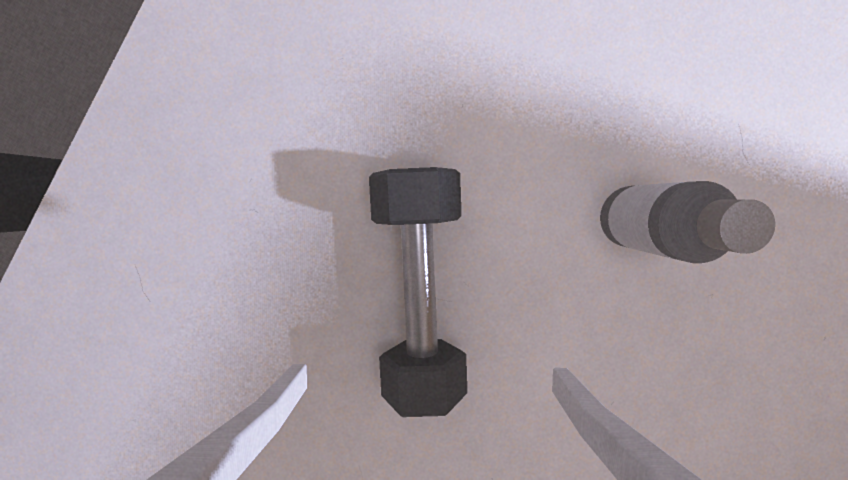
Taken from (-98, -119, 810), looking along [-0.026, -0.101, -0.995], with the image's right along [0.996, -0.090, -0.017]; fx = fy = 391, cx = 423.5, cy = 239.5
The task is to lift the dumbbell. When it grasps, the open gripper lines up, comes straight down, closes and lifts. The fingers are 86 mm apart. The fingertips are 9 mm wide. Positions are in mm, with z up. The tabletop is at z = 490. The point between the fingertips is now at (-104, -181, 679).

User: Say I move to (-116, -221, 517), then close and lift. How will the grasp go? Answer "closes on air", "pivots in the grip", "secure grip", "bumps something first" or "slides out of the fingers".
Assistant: pivots in the grip

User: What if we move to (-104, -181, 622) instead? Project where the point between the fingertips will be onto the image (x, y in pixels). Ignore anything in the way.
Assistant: (429, 326)

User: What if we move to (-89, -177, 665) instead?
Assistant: (467, 347)

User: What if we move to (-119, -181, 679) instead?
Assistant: (386, 381)

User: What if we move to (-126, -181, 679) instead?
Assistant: (366, 383)

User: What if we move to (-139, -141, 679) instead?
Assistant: (317, 275)

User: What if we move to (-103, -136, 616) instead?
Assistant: (423, 233)

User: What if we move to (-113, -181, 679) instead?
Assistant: (404, 380)

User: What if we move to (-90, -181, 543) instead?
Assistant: (449, 287)
